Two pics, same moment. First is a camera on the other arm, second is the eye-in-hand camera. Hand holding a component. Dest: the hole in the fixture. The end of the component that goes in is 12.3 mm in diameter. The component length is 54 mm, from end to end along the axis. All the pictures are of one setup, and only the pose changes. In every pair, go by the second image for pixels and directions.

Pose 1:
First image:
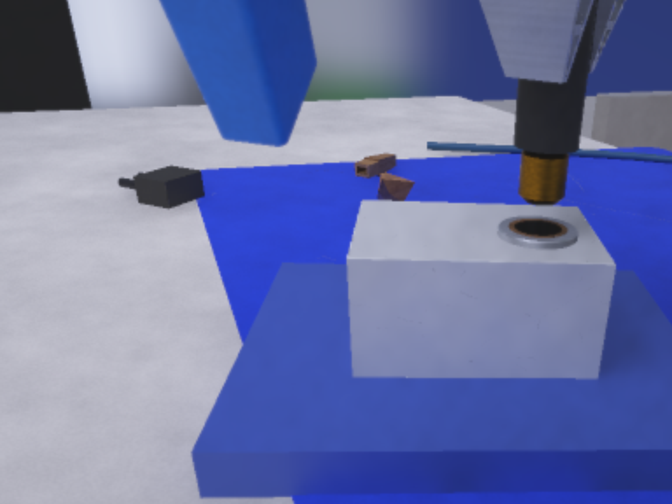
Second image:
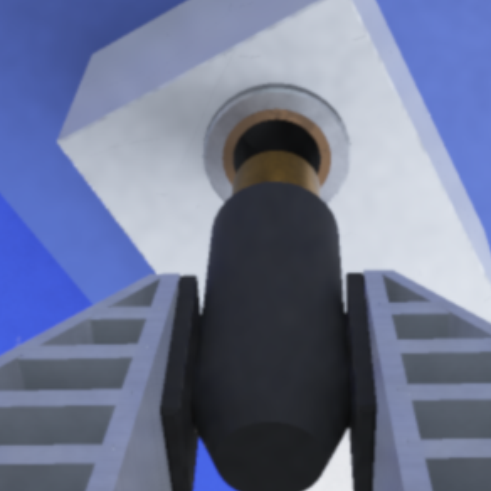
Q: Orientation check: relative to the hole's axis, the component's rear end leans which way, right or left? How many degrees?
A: 0.0°
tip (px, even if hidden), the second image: (276,184)
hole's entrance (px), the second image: (276,160)
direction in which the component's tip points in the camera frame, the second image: [0.00, -0.65, 0.76]

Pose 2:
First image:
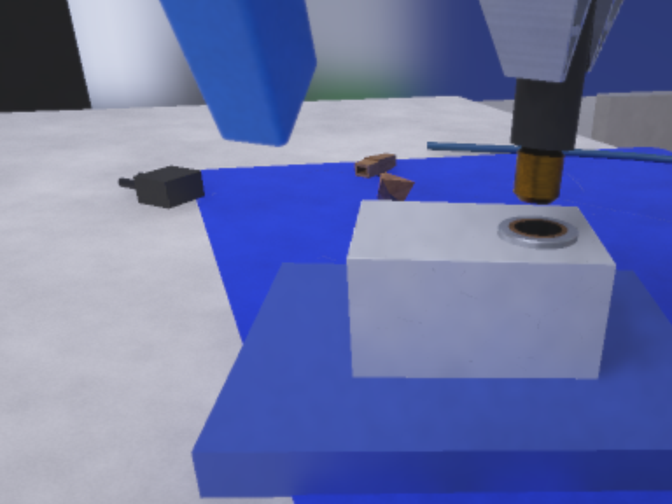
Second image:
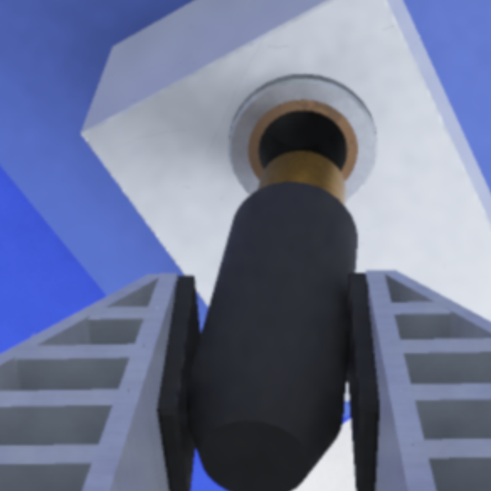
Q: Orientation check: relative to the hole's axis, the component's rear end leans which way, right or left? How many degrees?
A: left, 5.7°
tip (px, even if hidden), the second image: (303,185)
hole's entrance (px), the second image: (302,151)
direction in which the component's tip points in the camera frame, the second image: [0.10, -0.64, 0.76]

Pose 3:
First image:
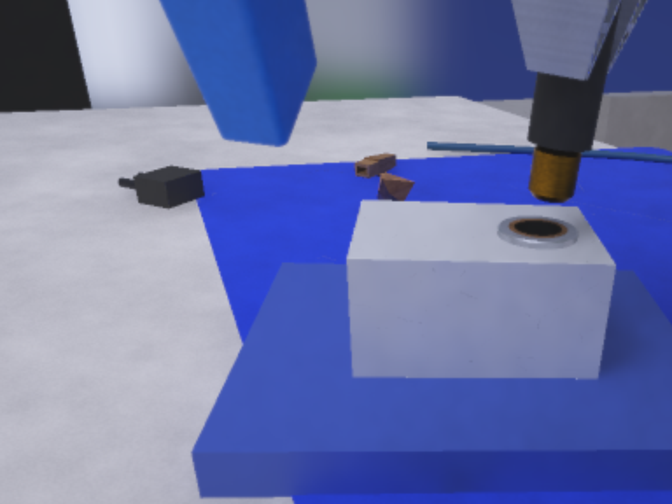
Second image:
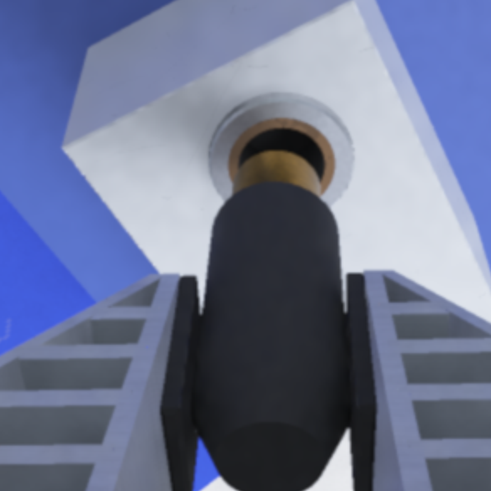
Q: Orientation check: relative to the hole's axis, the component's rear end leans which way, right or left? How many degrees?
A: left, 1.8°
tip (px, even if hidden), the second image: (276,184)
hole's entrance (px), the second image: (281,166)
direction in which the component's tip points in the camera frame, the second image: [0.00, -0.65, 0.76]

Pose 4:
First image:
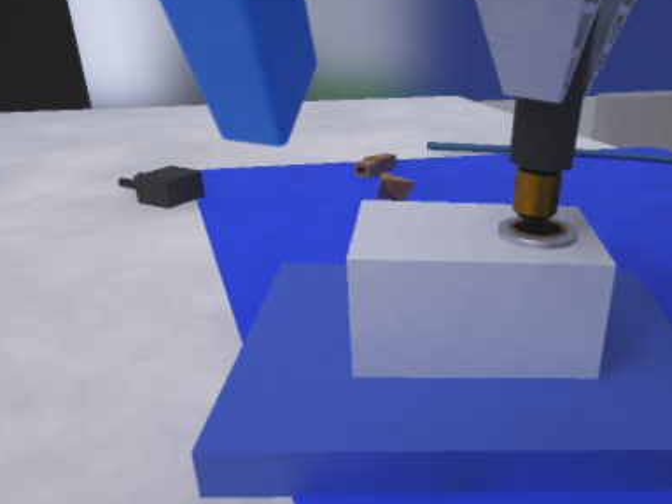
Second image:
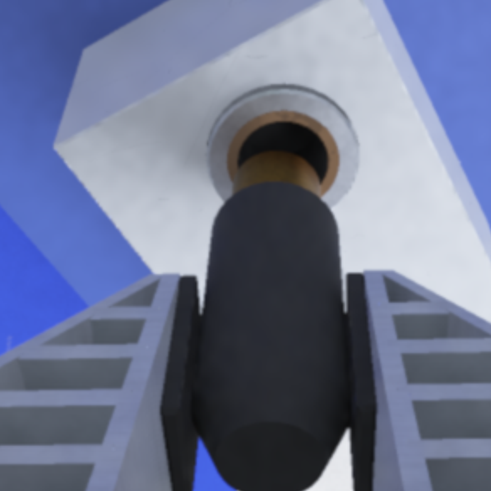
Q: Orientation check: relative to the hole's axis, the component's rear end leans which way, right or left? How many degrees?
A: left, 1.7°
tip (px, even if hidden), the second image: (276,184)
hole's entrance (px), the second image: (283,162)
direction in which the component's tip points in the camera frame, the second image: [0.00, -0.65, 0.76]

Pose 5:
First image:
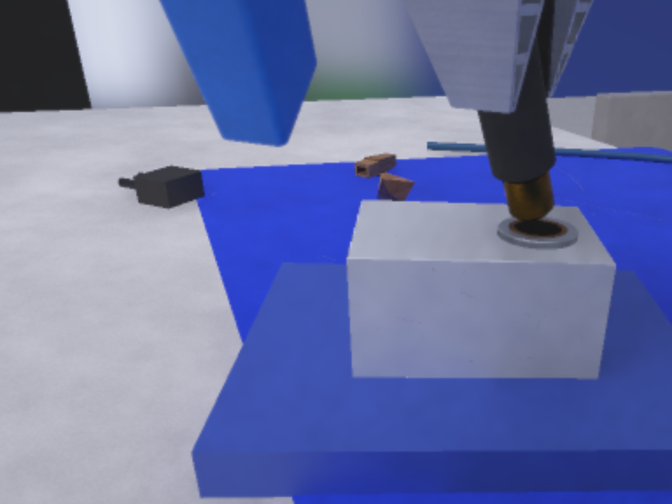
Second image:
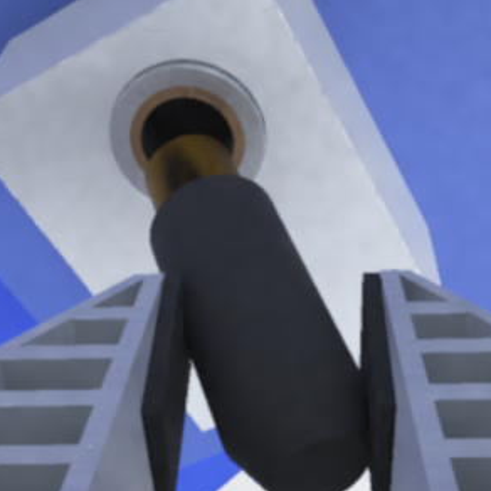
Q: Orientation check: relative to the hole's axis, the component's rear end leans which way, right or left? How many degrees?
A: right, 20.2°
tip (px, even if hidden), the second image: (186,166)
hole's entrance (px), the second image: (187,141)
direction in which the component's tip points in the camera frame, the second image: [-0.32, -0.70, 0.64]

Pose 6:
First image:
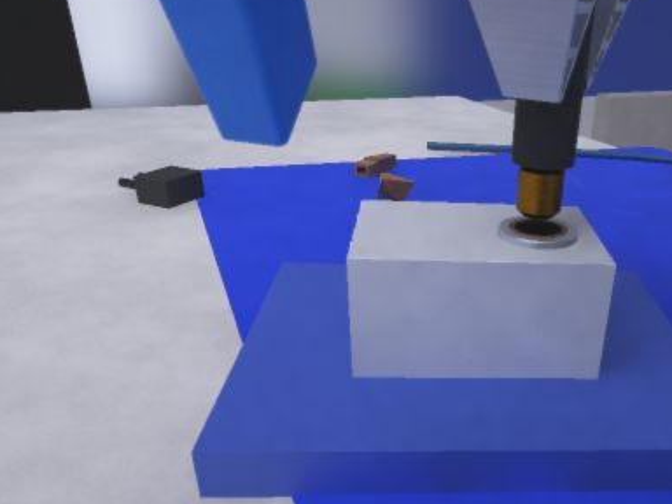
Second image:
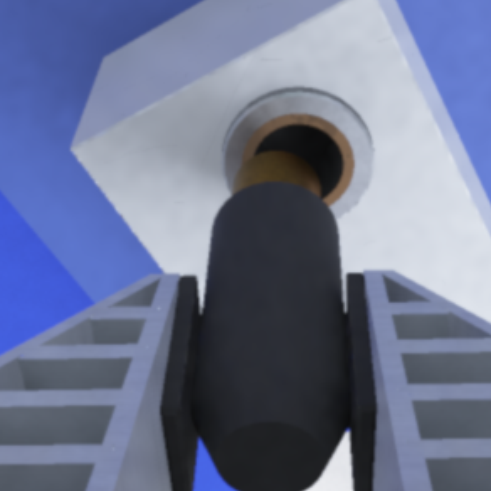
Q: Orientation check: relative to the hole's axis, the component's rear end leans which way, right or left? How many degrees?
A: left, 0.3°
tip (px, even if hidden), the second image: (276,184)
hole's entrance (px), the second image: (298,166)
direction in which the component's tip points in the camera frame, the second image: [0.00, -0.65, 0.76]
